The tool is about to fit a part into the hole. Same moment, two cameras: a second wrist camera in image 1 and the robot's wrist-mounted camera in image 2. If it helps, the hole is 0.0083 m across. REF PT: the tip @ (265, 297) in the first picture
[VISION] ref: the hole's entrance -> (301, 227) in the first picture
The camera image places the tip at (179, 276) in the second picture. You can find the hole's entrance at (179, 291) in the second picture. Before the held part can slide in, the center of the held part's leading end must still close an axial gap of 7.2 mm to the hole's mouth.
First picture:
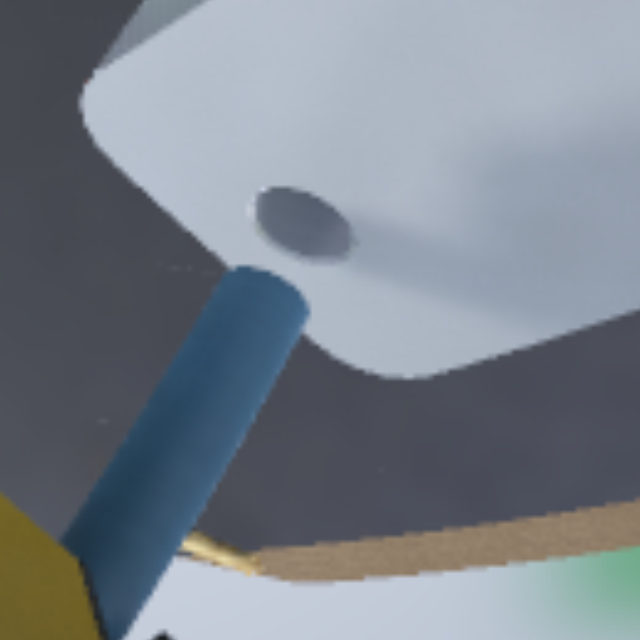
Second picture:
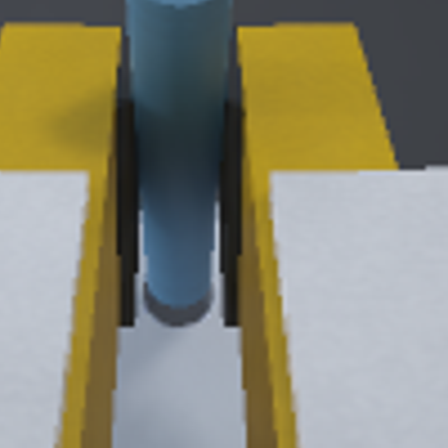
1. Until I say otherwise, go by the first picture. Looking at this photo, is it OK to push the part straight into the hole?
Yes. It's lined up and straight, so push it straight in.
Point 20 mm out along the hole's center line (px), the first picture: (184, 435)
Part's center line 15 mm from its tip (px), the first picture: (171, 460)
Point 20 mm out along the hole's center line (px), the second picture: (179, 238)
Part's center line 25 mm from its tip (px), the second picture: (179, 198)
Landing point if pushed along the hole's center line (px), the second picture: (179, 293)
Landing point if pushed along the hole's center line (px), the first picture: (303, 226)
